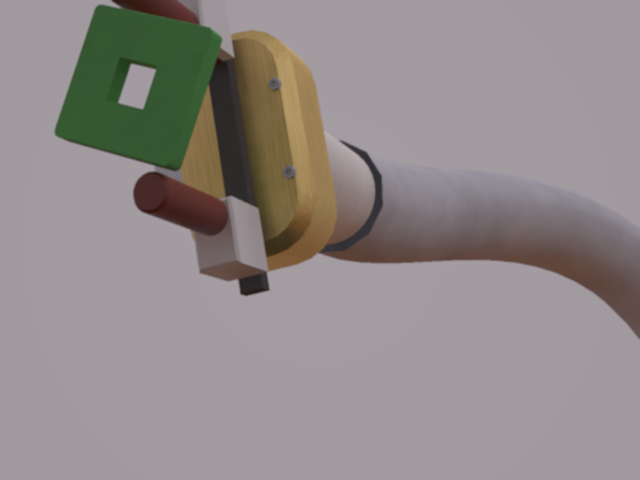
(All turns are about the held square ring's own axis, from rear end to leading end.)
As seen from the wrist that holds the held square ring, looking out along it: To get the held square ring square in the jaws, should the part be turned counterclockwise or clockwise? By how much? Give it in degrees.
Clockwise, 29°
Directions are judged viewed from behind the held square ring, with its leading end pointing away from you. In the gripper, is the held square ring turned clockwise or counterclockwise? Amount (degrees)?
Counterclockwise, 29°
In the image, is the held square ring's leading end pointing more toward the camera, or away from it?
Toward
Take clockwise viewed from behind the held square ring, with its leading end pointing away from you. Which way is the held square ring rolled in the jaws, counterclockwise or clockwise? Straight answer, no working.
Counterclockwise
